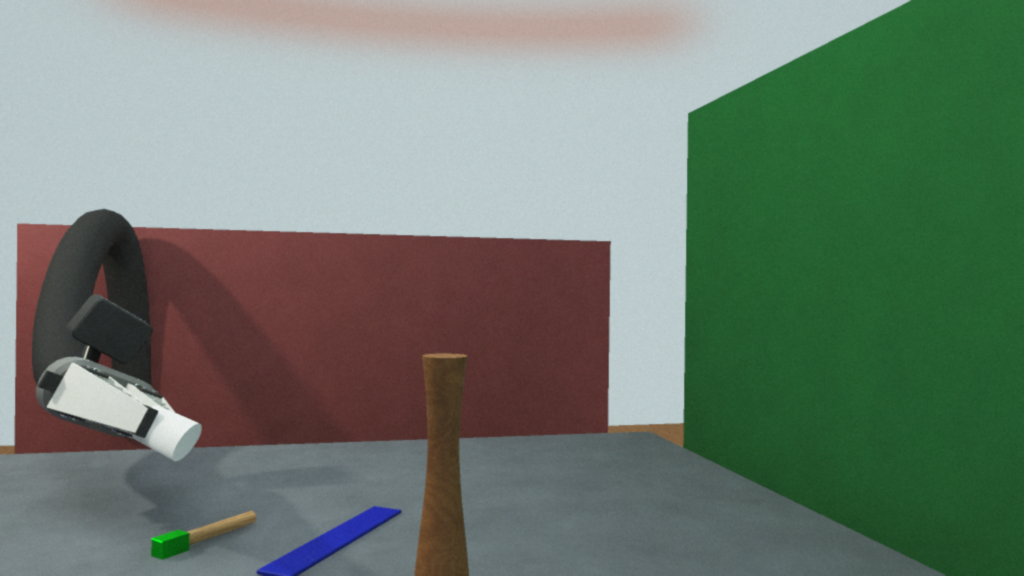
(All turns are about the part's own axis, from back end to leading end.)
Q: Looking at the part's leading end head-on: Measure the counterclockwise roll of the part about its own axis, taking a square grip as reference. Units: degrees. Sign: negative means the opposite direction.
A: -10
